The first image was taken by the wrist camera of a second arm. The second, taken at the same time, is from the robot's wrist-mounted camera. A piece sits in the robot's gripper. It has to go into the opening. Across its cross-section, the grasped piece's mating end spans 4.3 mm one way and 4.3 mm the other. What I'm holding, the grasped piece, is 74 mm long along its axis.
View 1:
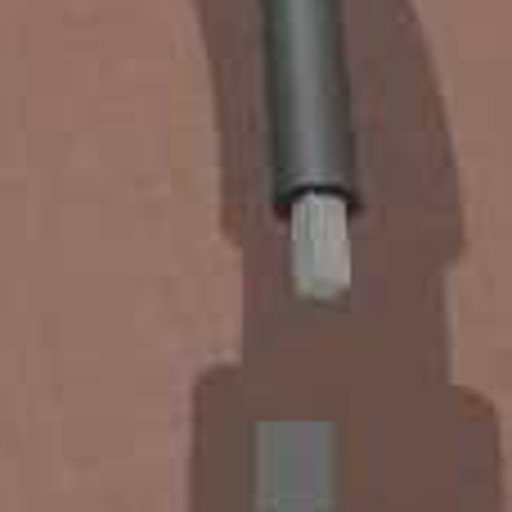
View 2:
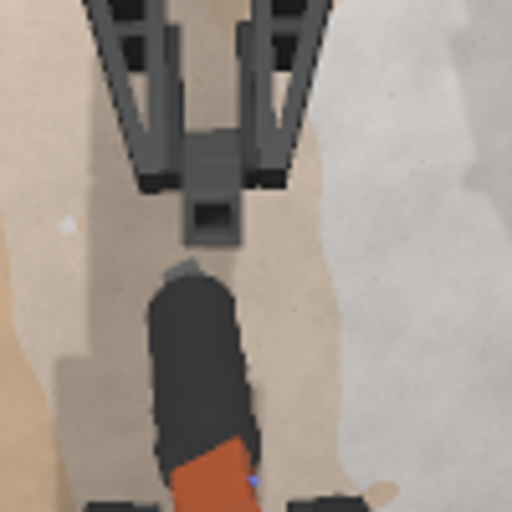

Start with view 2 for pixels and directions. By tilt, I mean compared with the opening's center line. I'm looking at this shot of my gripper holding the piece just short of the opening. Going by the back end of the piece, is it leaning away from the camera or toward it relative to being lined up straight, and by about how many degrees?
Toward the camera, 4°

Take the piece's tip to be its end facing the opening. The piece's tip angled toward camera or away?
away

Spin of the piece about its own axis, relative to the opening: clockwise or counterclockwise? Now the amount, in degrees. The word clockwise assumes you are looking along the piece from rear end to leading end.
Hard to tell from this view: probably between 17° counterclockwise and 57° counterclockwise. A closer look or another angle would help.

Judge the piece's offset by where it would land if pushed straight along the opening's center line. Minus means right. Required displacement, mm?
-3.3 mm

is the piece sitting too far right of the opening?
no

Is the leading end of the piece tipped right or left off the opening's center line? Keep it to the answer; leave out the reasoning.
left

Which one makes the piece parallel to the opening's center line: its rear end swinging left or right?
left
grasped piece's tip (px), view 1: (323, 289)
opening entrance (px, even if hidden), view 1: (294, 436)
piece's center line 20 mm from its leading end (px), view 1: (311, 132)
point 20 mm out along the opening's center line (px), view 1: (293, 266)
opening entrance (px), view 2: (212, 221)
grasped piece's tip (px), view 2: (186, 278)
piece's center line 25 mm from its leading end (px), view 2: (198, 370)
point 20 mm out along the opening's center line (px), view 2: (214, 290)
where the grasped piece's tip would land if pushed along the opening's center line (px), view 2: (187, 220)
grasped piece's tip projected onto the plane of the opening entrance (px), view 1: (326, 434)
